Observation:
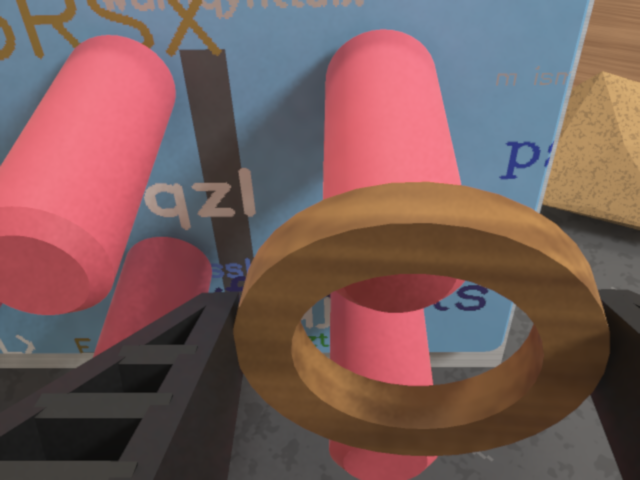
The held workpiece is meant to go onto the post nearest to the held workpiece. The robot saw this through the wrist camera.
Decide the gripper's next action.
Swing the held workpiece's rear end 5° right, pivoting on its leading end. Then slide it straight on.
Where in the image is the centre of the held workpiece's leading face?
(414, 316)
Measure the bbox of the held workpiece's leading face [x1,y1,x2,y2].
[244, 180, 595, 413]
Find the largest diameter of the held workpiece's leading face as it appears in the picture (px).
352 px
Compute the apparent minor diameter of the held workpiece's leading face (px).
233 px
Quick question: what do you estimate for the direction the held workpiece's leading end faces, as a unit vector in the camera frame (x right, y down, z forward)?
[0.10, -0.67, 0.73]
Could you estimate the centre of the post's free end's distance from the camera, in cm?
6.7 cm
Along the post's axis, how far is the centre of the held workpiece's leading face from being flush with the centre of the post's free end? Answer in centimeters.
0.40 cm
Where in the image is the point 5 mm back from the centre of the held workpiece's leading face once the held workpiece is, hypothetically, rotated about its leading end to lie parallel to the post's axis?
(418, 357)
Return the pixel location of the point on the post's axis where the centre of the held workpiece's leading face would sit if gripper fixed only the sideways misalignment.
(402, 304)
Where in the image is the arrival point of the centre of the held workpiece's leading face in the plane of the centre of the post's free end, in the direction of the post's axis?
(410, 286)
